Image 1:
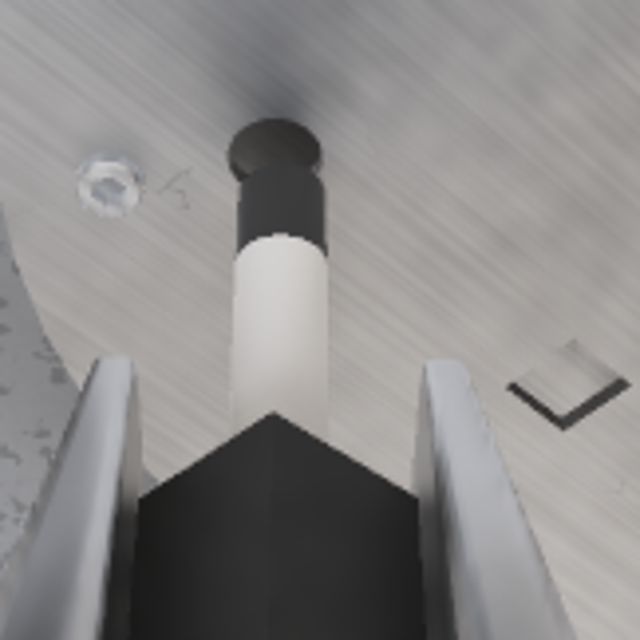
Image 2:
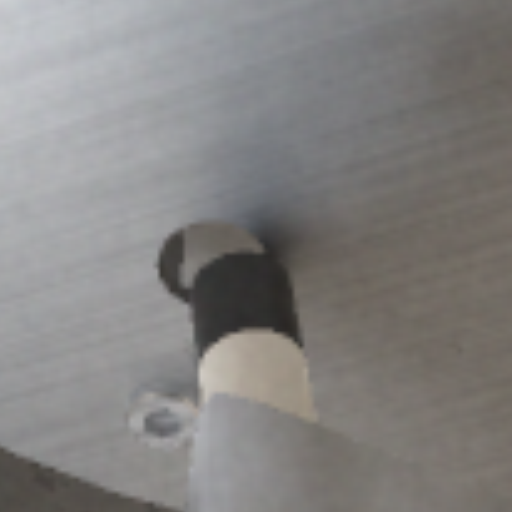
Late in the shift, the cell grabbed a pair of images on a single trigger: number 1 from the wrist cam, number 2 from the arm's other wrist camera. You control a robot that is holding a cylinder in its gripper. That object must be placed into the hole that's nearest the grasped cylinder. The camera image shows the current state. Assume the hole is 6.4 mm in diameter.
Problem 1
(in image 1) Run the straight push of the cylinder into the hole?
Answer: No. Swing the cylinder's tail end 8° to the near side, pivoting on its tip. Move the cylinder 0.5 mm left and 1.5 mm to the near side. Then push it straight in.
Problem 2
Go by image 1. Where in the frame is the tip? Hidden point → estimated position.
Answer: (282, 188)
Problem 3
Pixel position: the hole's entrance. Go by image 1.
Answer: (275, 157)
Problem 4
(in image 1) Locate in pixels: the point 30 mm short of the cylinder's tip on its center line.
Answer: (276, 570)
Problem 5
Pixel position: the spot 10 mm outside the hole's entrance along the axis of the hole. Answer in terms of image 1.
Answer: (273, 250)
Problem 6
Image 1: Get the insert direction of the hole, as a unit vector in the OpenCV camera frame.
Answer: [0.00, -0.62, 0.78]
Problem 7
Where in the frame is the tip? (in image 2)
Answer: (239, 283)
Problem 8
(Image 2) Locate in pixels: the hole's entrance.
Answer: (212, 266)
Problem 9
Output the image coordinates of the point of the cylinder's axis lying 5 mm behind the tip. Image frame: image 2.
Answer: (248, 342)
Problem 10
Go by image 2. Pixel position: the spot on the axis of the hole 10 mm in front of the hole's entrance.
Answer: (206, 376)
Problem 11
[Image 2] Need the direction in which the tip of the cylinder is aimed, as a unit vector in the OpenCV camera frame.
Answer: [-0.12, -0.67, 0.73]
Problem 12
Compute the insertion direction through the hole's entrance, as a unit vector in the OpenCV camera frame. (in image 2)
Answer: [0.00, -0.62, 0.78]
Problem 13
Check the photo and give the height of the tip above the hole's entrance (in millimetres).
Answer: 1.4 mm
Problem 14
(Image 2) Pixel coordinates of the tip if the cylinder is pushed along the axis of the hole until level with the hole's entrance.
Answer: (240, 268)
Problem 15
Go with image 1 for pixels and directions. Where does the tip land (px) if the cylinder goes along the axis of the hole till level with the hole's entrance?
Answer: (282, 175)
